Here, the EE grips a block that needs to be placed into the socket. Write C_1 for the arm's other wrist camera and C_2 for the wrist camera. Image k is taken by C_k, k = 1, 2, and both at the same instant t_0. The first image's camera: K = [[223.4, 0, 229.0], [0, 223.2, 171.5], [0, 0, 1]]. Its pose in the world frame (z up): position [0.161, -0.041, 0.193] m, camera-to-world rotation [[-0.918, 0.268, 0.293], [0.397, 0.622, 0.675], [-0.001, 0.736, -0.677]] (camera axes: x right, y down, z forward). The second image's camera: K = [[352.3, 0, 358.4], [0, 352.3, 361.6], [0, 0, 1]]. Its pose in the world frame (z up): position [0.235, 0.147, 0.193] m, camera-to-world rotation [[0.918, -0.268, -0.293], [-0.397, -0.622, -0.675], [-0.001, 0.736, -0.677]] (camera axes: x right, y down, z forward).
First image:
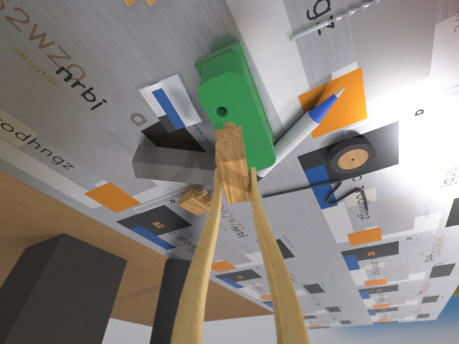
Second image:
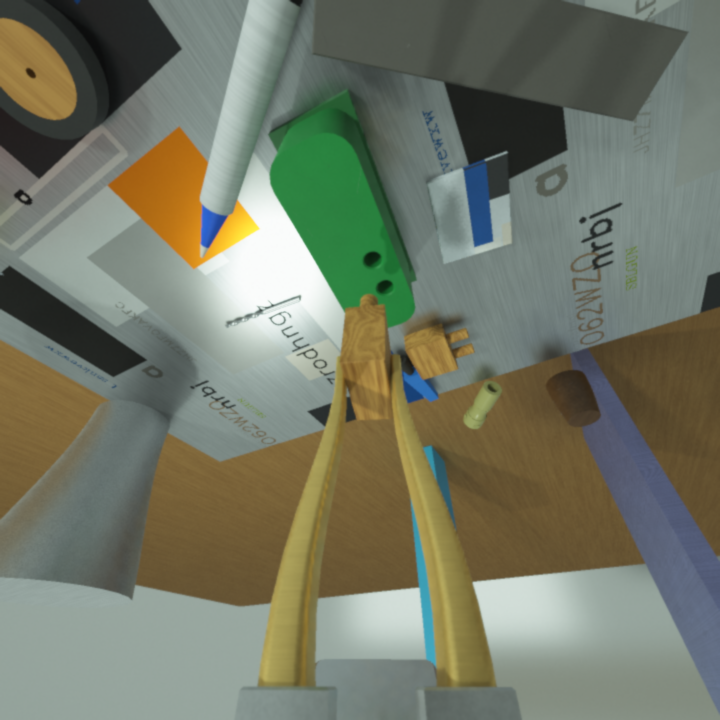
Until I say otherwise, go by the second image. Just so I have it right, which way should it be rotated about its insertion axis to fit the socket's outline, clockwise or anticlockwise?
Anticlockwise
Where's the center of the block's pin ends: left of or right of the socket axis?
Left
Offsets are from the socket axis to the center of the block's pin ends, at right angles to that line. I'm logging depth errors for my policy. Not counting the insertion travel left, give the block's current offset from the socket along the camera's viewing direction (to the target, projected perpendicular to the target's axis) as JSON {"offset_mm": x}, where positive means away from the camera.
{"offset_mm": 4}
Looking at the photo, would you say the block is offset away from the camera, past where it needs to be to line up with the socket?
Yes
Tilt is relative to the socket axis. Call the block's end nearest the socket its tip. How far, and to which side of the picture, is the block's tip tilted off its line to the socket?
2.6° to the right
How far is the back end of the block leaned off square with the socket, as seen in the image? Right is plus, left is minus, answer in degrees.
-2.6°
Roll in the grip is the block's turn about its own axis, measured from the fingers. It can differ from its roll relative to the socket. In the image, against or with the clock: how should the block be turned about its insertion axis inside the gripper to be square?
with the clock
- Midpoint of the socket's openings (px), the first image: (226, 120)
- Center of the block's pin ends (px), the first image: (231, 136)
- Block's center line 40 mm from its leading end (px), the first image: (235, 178)
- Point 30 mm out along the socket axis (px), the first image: (225, 145)
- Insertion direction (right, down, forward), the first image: [0.00, -0.74, 0.68]
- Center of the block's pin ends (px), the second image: (371, 315)
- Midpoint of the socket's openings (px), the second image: (379, 274)
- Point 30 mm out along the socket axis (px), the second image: (382, 313)
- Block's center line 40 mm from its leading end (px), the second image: (369, 384)
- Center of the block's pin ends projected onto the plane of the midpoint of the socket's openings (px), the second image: (370, 282)
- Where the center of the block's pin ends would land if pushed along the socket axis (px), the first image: (231, 115)
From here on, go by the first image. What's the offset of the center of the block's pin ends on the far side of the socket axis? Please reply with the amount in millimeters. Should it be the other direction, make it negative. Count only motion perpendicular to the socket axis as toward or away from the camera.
-5
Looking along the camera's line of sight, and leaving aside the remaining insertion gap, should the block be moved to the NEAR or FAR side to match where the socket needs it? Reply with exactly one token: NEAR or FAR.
FAR
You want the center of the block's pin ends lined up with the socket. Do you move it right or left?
Left
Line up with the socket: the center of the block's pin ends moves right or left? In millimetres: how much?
Left, 4 mm
